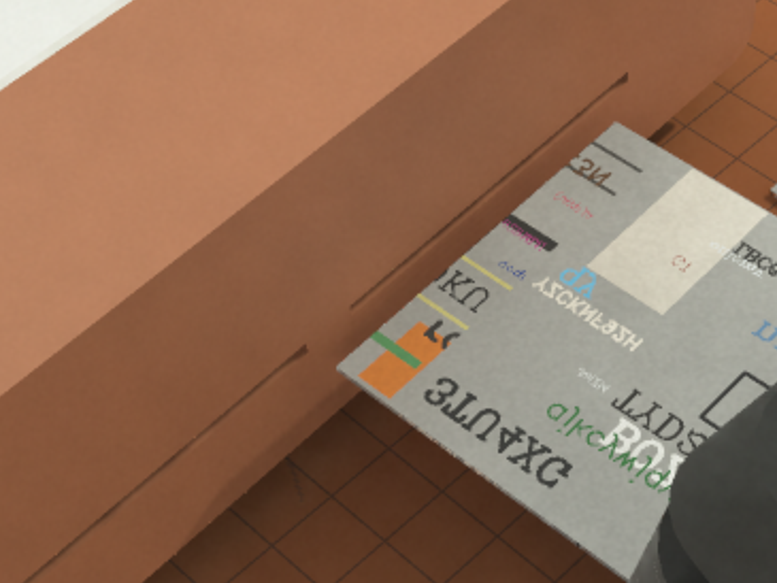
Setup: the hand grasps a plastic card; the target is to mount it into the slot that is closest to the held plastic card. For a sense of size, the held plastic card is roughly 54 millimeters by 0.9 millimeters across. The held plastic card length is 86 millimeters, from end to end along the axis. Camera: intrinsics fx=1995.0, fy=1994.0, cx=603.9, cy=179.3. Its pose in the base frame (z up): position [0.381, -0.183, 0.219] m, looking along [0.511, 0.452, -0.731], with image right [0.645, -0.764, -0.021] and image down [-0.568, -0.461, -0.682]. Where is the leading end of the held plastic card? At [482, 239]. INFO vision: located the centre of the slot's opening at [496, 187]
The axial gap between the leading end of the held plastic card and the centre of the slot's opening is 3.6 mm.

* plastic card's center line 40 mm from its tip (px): [720, 395]
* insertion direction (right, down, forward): [-0.76, -0.46, 0.45]
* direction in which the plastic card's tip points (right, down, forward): [-0.76, -0.46, 0.46]
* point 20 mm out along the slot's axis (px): [611, 259]
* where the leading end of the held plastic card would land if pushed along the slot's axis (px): [462, 226]
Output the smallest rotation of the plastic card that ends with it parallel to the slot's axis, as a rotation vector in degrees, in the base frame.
[0, 0, 1]
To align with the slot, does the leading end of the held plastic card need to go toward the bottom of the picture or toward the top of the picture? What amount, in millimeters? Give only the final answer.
up, 7 mm
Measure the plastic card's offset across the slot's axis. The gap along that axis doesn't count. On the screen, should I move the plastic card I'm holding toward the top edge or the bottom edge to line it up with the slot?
top
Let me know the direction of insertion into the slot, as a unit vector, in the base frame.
[0.00, 1.00, 0.00]
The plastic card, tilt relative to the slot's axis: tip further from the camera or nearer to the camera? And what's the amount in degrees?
further, 0.5 deg
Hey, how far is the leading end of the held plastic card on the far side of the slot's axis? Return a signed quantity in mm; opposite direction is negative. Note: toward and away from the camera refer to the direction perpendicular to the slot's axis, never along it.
-2
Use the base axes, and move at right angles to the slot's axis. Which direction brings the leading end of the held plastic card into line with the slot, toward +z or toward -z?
+z
